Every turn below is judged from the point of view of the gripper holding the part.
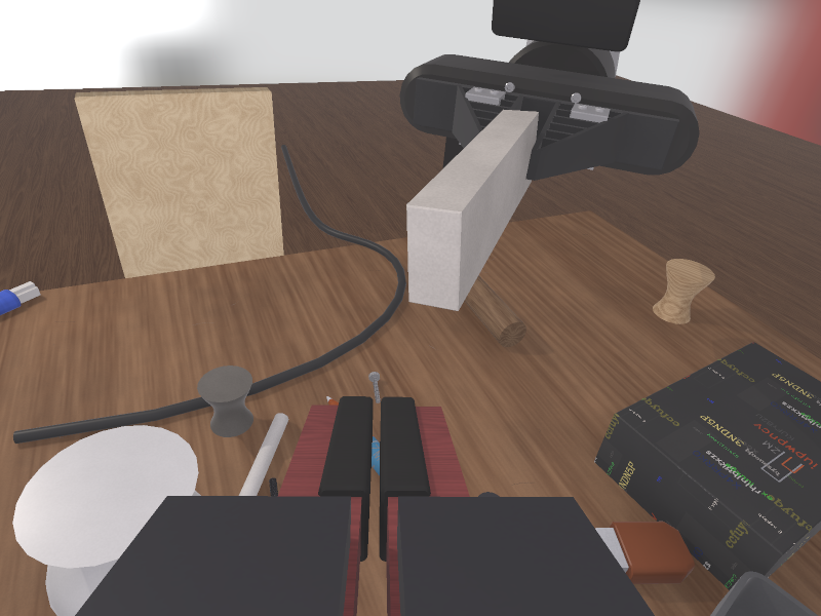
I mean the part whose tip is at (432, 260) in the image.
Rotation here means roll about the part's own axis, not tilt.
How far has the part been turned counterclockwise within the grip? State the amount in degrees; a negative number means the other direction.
-6
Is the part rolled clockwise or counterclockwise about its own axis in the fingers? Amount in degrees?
6 degrees clockwise
